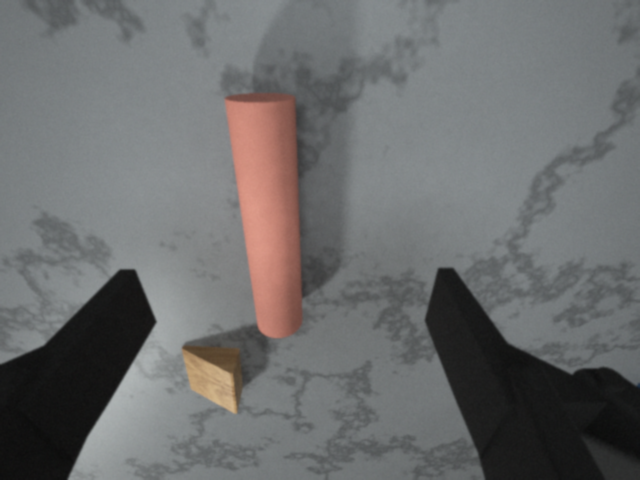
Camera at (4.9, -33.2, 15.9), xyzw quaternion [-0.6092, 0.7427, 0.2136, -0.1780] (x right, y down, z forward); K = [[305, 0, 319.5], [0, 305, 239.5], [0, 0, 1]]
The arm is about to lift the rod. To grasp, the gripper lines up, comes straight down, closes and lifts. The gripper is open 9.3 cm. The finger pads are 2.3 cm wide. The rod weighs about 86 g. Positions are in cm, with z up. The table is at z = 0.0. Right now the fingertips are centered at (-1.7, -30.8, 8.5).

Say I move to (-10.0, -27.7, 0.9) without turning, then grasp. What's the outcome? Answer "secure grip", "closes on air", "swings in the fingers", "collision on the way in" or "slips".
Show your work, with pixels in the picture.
Open fingertips: (215, 316) and (350, 315)
Their height above the table: 0.9 cm
Way in: clear.
The fingers overlap it by 2.1 cm from their tips.
Width at the pads: 2.9 cm
Once gripped, the pads press on it head-on.
Weight: about 86 g
Center of mass: (272, 232), 6.6 cm horizontally from the middle of where it's gripped
The pads can hold that.
Answer: secure grip

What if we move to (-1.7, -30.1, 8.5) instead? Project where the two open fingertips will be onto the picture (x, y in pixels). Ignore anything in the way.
(125, 299) and (407, 298)

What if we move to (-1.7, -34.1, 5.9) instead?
(256, 238) and (494, 237)

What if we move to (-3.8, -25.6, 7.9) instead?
(58, 346) and (292, 344)

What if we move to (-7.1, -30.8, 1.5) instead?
(244, 284) and (396, 283)

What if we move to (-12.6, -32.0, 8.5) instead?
(271, 449) and (453, 448)

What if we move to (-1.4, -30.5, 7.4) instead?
(147, 273) and (411, 271)

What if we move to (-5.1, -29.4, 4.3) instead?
(191, 294) and (376, 293)

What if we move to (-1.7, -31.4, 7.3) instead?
(176, 272) and (436, 271)
